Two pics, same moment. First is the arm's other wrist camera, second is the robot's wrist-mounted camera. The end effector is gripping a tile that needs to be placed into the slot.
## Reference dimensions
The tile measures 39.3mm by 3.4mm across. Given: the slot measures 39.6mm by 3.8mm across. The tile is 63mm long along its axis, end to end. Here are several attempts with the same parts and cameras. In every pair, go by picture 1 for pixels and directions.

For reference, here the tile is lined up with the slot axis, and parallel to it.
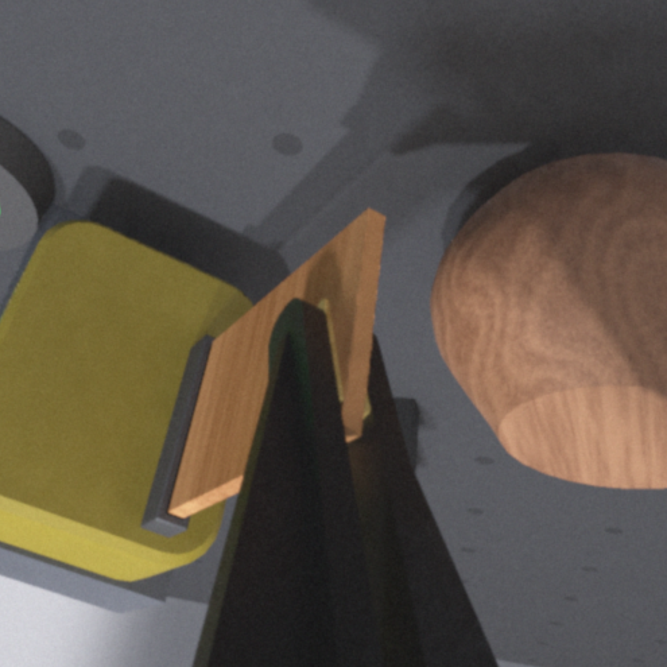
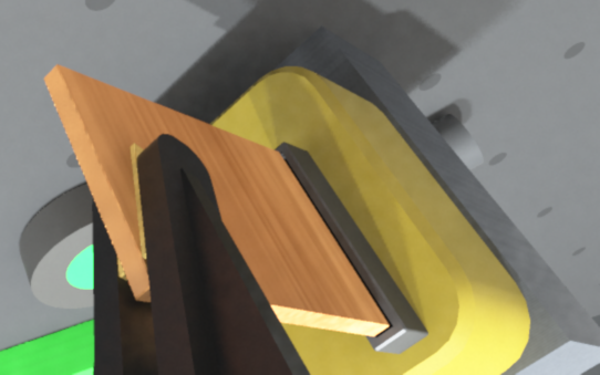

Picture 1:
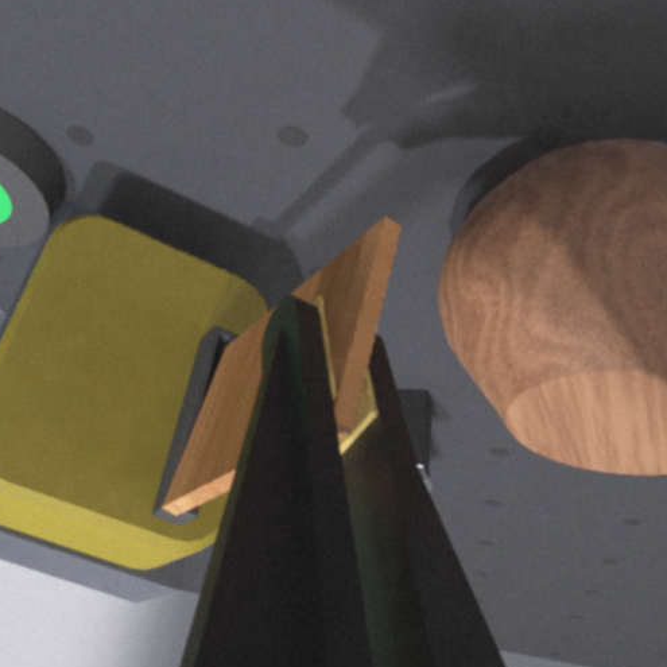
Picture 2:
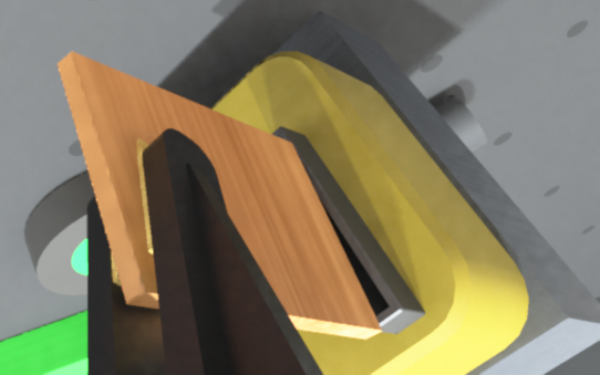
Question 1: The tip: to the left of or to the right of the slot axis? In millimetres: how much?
Left, 1 mm
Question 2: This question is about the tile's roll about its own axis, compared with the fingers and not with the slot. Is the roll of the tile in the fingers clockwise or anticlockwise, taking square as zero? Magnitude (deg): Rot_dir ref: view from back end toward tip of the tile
Clockwise, 7°
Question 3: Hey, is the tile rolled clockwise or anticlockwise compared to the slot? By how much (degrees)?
Clockwise, 7°
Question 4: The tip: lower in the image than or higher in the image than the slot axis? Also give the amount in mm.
Lower, 3 mm
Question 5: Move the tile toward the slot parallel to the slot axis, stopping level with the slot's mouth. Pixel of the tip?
(201, 425)

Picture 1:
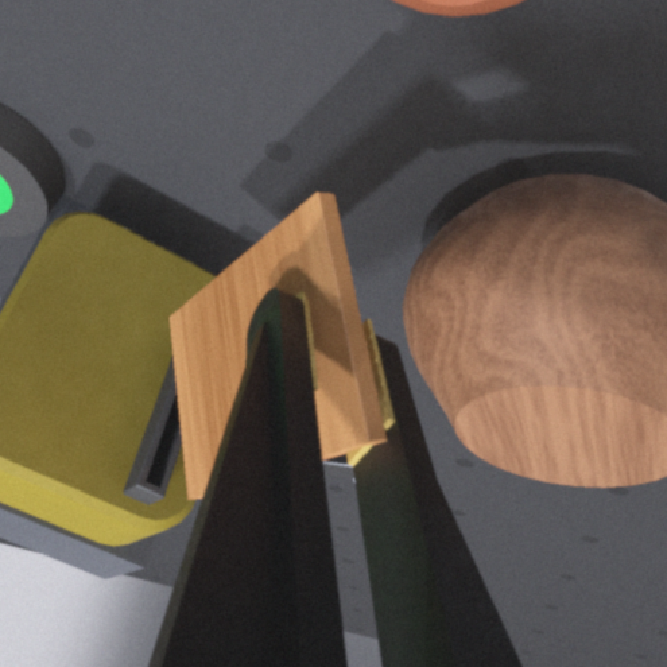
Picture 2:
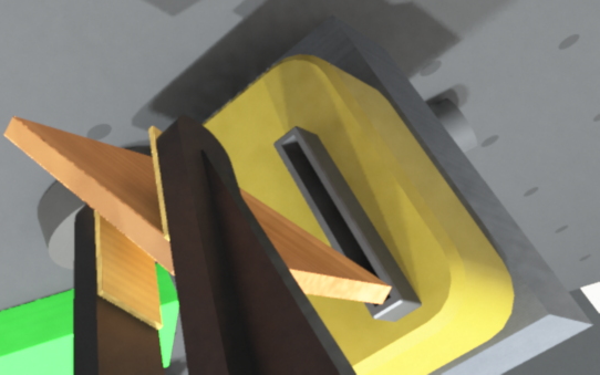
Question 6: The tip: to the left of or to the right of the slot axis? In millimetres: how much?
Left, 4 mm
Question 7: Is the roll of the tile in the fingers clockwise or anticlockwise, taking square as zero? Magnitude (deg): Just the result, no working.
Anticlockwise, 24°
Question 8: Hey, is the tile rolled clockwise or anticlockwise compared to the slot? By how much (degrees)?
Anticlockwise, 27°
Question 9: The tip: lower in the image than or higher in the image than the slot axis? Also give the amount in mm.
Lower, 4 mm
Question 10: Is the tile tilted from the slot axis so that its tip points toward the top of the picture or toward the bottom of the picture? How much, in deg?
Up, 2°
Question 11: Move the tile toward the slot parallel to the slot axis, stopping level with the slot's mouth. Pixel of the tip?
(162, 419)
